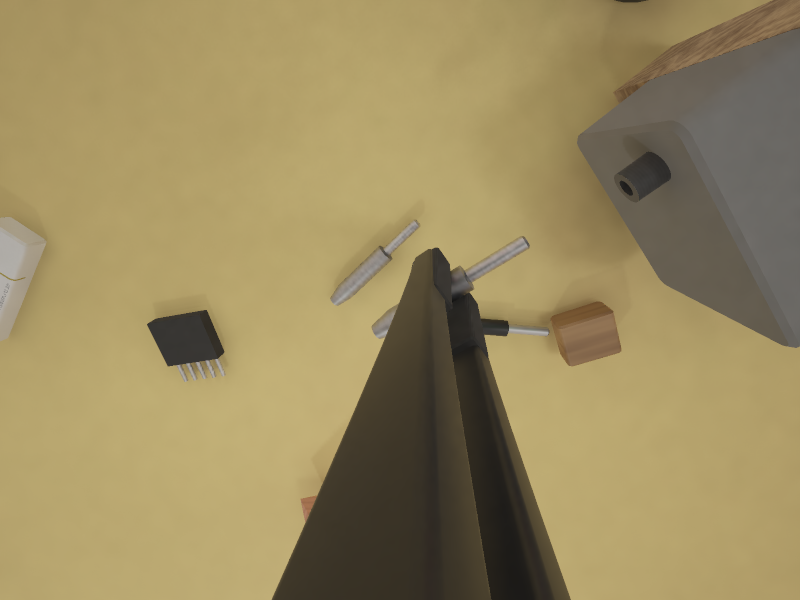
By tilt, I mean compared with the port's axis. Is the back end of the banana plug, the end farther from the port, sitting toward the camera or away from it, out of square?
Away from it
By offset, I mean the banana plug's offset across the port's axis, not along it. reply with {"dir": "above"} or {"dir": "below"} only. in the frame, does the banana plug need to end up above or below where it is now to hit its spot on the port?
{"dir": "below"}
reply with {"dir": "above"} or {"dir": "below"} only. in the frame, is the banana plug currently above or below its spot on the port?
{"dir": "above"}
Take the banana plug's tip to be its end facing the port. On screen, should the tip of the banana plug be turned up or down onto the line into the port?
up
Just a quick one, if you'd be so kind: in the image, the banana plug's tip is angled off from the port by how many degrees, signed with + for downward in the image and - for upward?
+5°
